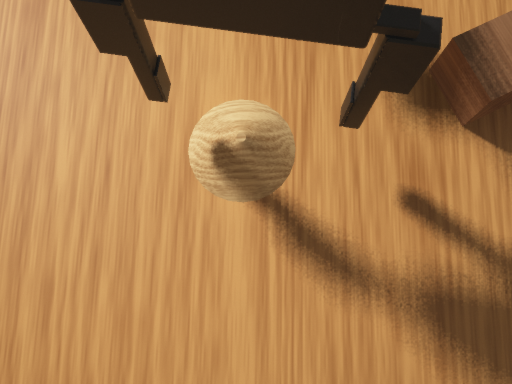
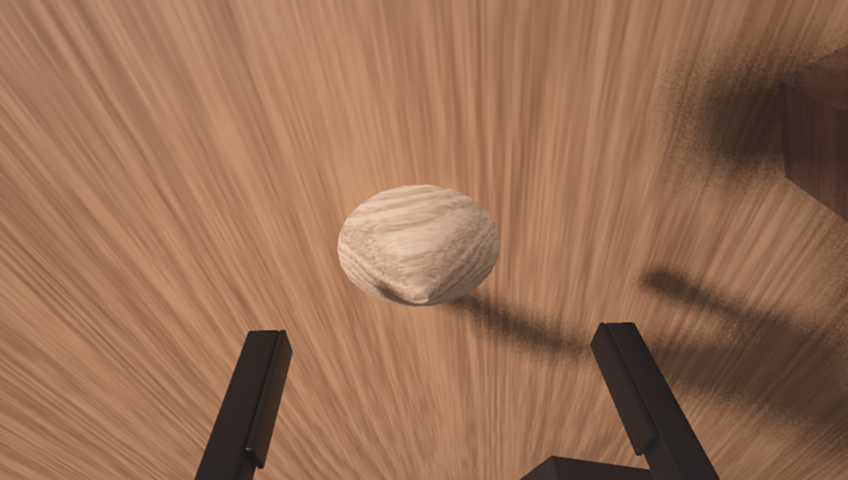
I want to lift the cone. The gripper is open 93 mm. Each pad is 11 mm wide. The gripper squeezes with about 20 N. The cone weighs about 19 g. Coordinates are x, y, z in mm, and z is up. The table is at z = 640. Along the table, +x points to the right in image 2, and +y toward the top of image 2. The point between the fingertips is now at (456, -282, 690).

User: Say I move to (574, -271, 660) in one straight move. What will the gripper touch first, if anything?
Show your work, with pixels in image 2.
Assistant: Path of the gripper's tip: (443, 337) to (772, 235)
Height above the table: 50 mm to 20 mm
Nothing is in the way.
Answer: Nothing

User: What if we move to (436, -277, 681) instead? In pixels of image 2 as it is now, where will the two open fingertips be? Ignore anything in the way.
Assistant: (225, 308) and (525, 302)

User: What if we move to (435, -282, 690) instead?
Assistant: (220, 342) and (528, 335)

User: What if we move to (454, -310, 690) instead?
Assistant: (301, 389) and (567, 382)

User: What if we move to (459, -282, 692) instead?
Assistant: (298, 345) and (606, 338)

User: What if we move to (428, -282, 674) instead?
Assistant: (213, 301) and (494, 296)

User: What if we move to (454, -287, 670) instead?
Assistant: (299, 300) and (565, 295)

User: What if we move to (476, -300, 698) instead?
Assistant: (360, 394) and (649, 386)
